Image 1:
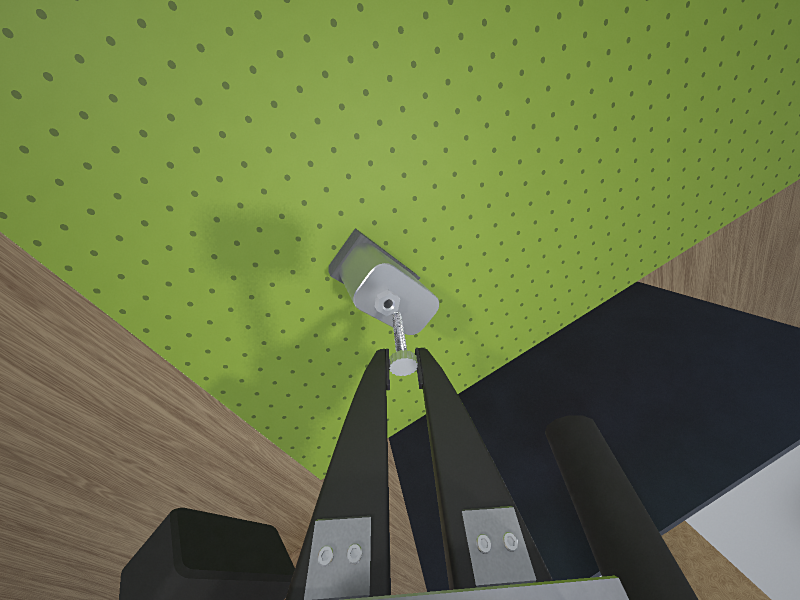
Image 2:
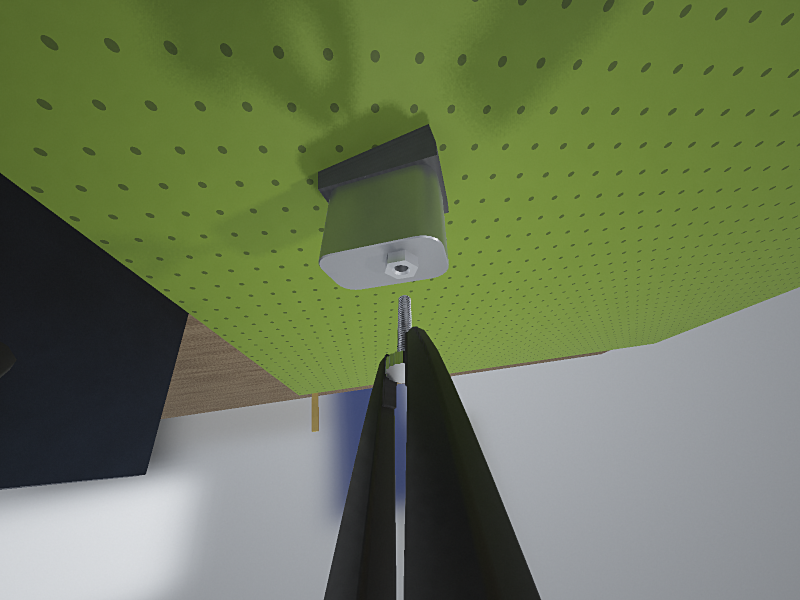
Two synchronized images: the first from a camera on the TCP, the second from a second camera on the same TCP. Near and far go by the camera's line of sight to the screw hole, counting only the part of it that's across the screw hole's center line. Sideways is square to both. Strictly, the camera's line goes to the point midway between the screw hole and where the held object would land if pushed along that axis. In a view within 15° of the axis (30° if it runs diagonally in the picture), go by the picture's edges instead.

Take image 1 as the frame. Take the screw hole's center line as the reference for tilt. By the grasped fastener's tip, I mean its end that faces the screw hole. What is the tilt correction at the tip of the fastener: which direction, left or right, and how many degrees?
Left, 19°
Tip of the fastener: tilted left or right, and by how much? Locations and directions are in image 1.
Right by 19°
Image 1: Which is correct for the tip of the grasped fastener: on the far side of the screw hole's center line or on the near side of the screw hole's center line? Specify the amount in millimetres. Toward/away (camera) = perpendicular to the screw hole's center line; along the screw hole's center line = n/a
2 mm to the near side
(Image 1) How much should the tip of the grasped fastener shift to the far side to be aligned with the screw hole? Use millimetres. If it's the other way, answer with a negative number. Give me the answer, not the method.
2
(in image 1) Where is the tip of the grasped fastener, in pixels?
[396, 315]
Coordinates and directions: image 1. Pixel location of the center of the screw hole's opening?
[388, 304]
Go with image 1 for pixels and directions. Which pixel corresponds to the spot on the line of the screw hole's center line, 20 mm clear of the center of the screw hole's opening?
[400, 320]
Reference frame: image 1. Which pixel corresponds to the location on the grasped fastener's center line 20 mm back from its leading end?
[399, 339]
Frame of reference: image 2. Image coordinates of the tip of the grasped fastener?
[404, 299]
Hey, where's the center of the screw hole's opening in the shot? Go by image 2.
[401, 270]
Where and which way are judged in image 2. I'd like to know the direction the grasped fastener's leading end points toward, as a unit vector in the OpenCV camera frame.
[0.01, -0.70, 0.71]
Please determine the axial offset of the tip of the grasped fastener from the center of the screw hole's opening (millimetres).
16
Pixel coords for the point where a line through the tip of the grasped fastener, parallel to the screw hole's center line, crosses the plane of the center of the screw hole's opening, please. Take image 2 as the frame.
[404, 270]
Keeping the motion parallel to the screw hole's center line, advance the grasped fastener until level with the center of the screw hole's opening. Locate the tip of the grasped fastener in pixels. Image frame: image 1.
[387, 303]
